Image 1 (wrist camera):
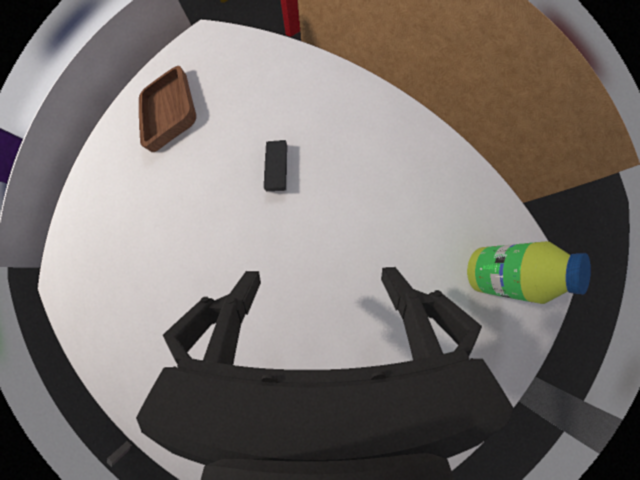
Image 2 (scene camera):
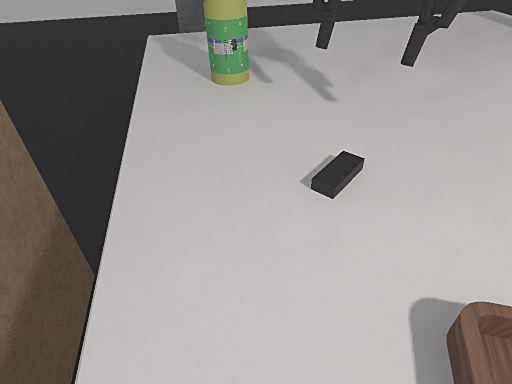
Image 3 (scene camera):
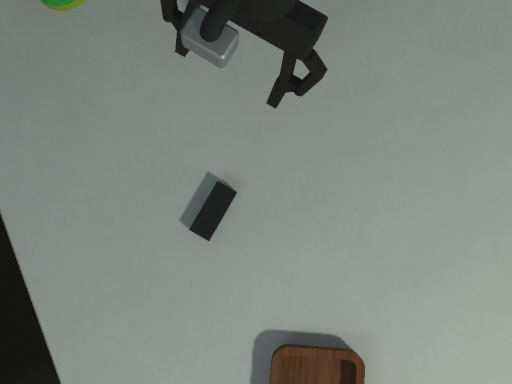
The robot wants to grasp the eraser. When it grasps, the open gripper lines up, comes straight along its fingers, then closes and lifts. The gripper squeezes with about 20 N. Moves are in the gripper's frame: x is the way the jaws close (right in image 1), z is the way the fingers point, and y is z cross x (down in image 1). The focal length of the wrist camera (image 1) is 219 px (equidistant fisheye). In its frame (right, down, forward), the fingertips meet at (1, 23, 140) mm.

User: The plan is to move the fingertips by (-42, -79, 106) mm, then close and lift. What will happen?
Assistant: It's held firmly, and lifts cleanly.

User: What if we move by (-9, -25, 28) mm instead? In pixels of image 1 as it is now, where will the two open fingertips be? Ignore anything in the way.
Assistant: (252, 228) and (361, 225)

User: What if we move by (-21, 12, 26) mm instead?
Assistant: (245, 273) and (345, 271)
